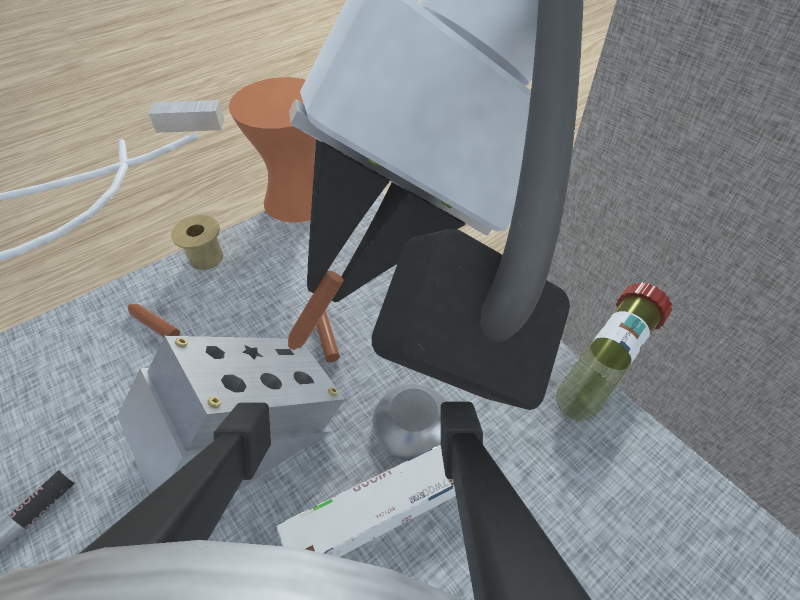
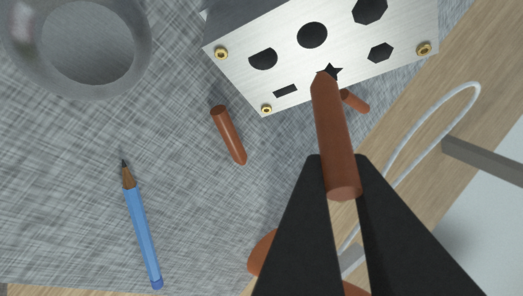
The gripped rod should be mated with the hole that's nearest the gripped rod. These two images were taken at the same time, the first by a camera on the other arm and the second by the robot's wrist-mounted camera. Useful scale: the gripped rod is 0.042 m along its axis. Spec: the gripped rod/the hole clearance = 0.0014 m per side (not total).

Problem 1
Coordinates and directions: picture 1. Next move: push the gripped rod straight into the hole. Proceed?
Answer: Yes. It's lined up and straight, so guide it straight in.
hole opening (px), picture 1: (271, 381)
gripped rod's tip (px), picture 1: (291, 347)
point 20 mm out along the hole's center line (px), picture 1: (289, 350)
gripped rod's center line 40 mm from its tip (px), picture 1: (332, 280)
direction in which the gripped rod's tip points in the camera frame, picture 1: [-0.53, 0.78, 0.34]
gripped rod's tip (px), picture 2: (321, 75)
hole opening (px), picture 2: (312, 35)
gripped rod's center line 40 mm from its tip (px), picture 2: (342, 186)
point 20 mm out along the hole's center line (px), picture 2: (318, 72)
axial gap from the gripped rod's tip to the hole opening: 22.8 mm
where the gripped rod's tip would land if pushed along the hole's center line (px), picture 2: (313, 33)
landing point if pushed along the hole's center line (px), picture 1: (270, 382)
